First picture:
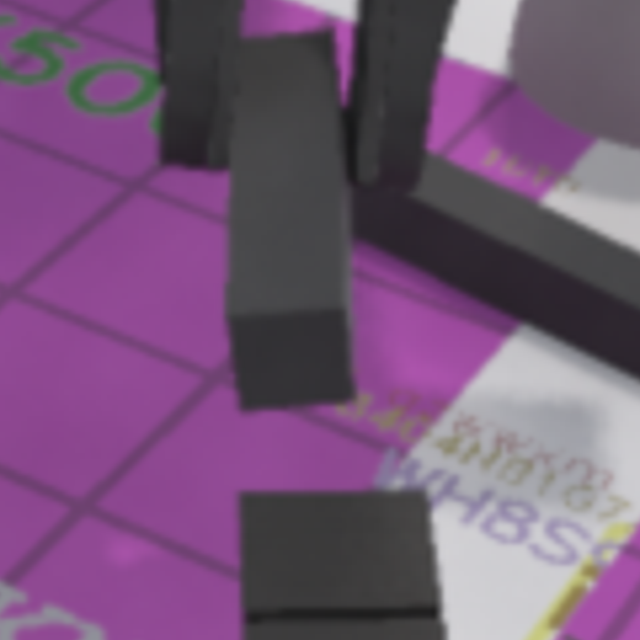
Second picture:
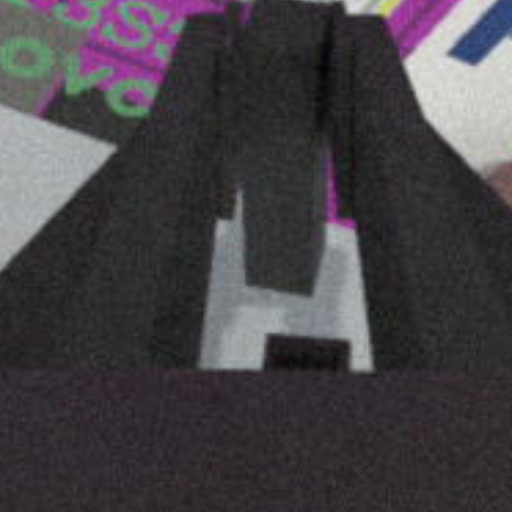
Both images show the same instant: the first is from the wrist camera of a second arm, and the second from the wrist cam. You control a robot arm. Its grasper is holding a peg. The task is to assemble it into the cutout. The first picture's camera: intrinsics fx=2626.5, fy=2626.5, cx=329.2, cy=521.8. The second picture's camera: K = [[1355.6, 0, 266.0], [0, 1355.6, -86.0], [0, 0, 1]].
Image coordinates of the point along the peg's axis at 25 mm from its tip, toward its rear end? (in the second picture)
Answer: [286, 157]
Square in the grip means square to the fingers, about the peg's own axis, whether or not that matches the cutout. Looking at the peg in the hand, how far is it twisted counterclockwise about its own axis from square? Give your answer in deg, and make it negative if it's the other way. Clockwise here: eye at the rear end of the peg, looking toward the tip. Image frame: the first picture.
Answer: -13
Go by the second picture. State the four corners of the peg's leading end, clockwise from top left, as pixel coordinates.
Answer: [261, 231], [326, 243], [312, 299], [244, 285]
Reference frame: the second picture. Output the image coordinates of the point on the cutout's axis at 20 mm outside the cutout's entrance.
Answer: [301, 297]
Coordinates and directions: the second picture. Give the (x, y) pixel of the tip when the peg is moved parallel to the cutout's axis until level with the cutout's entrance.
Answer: [290, 373]
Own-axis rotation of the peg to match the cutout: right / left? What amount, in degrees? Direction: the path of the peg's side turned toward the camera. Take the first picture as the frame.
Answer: 6 deg right
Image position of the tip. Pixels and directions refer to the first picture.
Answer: [291, 361]
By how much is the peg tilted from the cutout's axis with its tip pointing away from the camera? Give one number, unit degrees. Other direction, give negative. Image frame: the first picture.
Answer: 1
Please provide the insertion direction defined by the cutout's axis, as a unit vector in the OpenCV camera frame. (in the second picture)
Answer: [0.04, 0.79, 0.61]
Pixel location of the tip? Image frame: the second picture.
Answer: [286, 264]
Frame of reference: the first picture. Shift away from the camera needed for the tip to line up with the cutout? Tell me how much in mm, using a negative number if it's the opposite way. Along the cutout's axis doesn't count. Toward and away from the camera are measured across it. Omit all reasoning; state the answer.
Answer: 0.6
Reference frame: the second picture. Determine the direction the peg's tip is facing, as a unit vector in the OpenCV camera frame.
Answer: [0.01, 0.78, 0.63]
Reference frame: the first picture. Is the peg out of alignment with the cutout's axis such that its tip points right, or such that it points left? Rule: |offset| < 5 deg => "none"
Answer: none
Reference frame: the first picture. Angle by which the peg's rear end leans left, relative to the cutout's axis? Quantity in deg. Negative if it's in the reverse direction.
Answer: -2
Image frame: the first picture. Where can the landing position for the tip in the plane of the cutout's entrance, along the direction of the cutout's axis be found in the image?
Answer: [303, 558]
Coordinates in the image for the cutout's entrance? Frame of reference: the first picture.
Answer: [332, 562]
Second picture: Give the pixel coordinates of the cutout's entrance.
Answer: [304, 371]
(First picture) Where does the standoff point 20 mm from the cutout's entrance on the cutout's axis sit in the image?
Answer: [321, 419]
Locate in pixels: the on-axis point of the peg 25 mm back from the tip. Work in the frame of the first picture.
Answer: [290, 211]
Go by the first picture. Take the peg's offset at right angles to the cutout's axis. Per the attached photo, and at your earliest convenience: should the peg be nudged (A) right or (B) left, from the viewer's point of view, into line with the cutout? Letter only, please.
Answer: A
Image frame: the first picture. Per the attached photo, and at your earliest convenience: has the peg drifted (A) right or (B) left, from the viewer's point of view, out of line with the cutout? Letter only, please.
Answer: B
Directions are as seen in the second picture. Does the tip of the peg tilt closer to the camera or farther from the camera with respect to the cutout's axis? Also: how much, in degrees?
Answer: 2 deg farther
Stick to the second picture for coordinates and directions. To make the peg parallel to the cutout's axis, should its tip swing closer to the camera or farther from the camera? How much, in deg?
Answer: 2 deg closer
